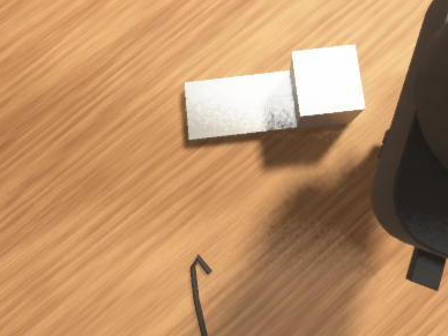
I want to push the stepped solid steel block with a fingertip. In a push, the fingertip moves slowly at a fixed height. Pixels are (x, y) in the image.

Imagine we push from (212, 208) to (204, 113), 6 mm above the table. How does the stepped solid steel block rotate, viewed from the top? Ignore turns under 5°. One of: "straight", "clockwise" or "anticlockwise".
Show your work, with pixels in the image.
In the image, it goes mostly up.
The center of mass is at (299, 94). Projected to the push's height, it's at (298, 99).
The push's line passes left of the center of mass.
Pushing up, left of the center of mass, turns it clockwise.
Answer: clockwise
